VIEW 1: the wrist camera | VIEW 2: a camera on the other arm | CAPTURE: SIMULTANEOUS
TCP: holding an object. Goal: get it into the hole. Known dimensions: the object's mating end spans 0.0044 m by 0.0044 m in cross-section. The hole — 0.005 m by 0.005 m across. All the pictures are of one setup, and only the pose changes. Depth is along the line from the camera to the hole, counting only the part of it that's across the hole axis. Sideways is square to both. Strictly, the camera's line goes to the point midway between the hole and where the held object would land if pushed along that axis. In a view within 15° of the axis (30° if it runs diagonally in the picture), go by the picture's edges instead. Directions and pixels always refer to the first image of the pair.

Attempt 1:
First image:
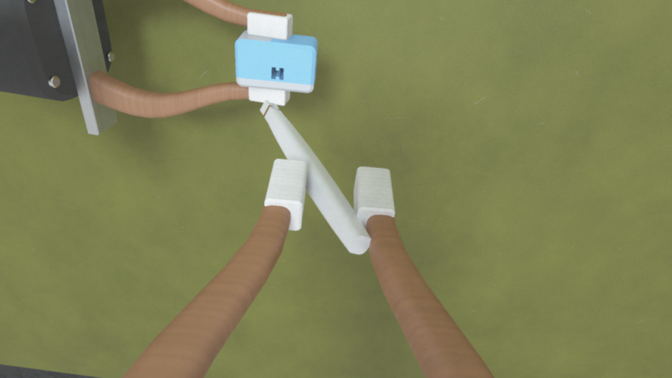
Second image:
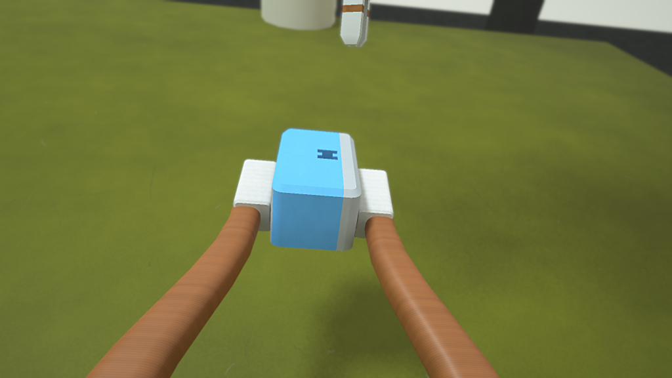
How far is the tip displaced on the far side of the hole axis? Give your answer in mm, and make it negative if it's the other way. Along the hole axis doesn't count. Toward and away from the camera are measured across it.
2.8
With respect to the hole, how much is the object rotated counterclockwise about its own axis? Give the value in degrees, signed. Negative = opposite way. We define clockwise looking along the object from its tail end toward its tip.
-28
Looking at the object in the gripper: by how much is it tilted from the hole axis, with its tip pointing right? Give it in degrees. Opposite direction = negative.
-22
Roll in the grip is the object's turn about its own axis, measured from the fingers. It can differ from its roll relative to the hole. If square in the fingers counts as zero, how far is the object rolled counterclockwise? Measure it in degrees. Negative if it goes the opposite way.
-28
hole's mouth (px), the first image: [277, 73]

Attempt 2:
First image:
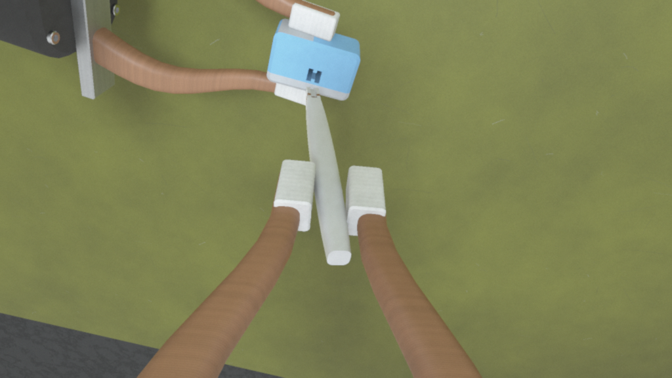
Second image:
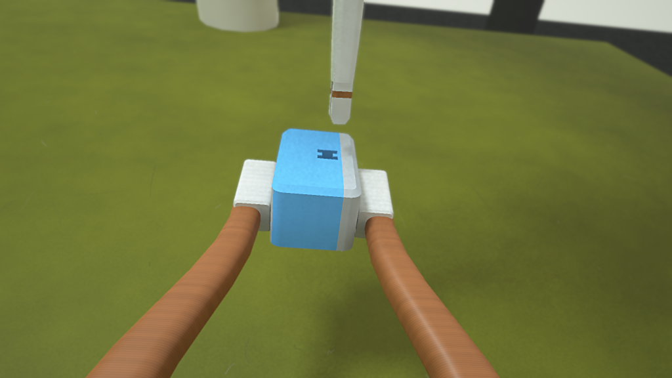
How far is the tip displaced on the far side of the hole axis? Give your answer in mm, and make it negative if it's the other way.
1.8
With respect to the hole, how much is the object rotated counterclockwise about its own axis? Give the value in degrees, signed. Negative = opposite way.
6
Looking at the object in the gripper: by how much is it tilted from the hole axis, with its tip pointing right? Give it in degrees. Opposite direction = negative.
-9
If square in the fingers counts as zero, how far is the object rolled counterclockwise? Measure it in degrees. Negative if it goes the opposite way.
-4
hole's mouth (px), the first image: [313, 76]

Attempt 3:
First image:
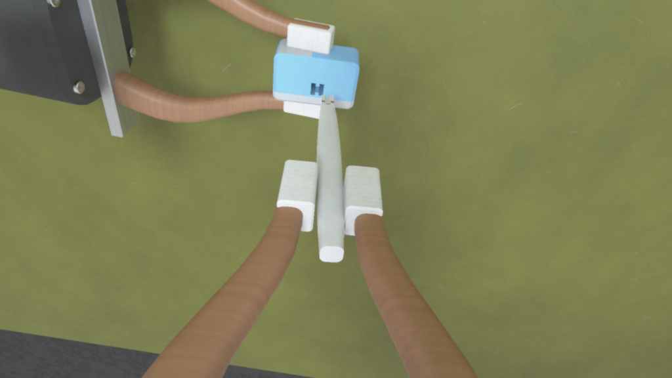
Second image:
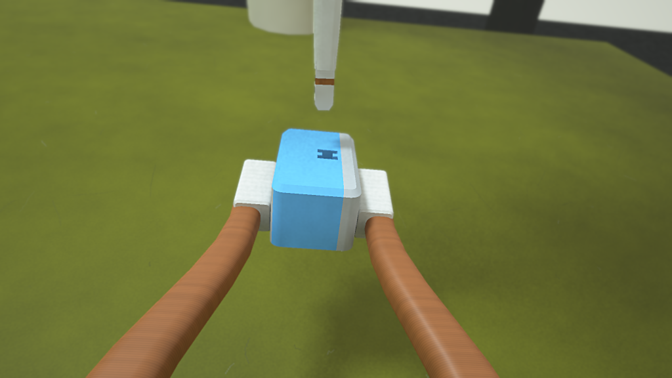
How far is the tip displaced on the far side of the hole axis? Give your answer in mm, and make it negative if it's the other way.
-2.0
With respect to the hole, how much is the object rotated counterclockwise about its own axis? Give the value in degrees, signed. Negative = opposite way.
2
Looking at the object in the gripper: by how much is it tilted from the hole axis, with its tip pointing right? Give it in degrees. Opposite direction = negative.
-3
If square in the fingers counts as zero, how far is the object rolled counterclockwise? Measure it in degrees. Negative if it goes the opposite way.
0
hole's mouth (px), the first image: [317, 89]
